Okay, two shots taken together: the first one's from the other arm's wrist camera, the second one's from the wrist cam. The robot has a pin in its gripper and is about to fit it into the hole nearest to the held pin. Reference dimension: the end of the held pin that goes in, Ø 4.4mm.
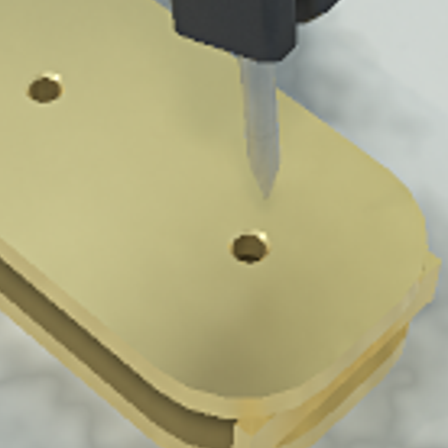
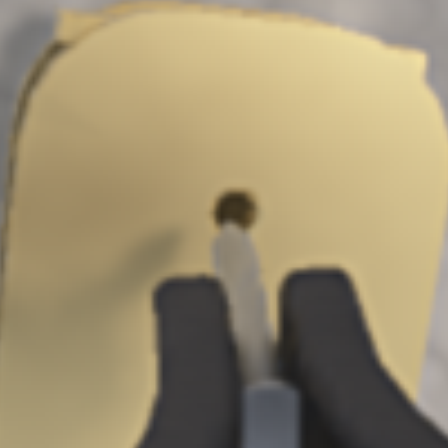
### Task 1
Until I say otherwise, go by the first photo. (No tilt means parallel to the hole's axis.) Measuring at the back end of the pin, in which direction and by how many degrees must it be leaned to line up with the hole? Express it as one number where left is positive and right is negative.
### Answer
-7.2°
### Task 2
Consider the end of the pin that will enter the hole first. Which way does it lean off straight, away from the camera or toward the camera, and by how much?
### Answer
Toward the camera, 10.0°
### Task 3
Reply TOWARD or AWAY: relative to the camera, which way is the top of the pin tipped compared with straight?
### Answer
AWAY
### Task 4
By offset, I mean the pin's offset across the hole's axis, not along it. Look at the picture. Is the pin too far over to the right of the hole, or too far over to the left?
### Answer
right
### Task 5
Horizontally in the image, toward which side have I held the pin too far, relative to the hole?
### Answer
The right.
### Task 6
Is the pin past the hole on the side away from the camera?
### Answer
Yes
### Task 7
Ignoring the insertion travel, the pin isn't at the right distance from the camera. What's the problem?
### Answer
It's too far from the camera.
